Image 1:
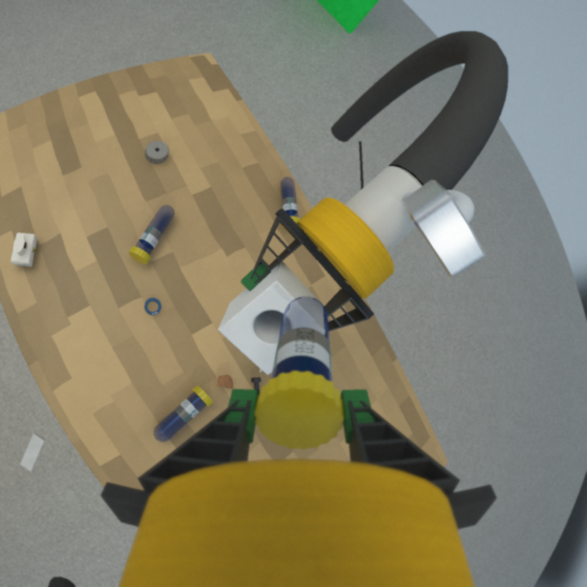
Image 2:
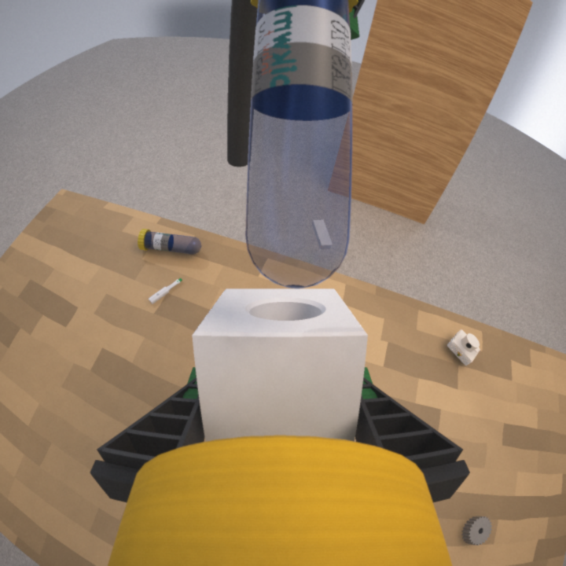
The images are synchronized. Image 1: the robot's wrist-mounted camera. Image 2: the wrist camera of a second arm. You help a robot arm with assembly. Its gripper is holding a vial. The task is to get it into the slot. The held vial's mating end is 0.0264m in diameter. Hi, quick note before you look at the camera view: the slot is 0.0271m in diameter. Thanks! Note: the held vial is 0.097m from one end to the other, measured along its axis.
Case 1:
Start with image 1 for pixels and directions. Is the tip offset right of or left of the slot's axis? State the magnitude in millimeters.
right, 21.4 mm
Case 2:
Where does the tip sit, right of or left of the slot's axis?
right
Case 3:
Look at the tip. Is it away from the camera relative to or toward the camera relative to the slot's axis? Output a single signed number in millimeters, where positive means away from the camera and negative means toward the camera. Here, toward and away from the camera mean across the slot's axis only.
-24.3
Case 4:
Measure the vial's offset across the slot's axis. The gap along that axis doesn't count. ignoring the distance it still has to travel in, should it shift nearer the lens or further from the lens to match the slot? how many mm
further from the lens, 24.3 mm
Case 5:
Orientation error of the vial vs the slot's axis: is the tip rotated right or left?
right
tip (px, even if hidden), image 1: (305, 309)
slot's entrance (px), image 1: (272, 328)
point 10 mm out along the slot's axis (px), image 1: (270, 335)
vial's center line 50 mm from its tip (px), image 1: (303, 352)
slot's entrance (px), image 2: (285, 307)
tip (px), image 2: (295, 286)
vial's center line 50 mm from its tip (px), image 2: (301, 98)
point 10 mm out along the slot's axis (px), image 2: (285, 281)
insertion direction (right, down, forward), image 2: [0.00, 0.98, 0.20]
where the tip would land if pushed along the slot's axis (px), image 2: (294, 341)
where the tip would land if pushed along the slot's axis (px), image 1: (305, 299)
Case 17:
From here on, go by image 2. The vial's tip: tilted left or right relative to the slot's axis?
left
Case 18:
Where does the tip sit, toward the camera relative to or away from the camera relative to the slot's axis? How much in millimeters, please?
toward, 32.2 mm
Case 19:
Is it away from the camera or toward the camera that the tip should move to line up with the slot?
away
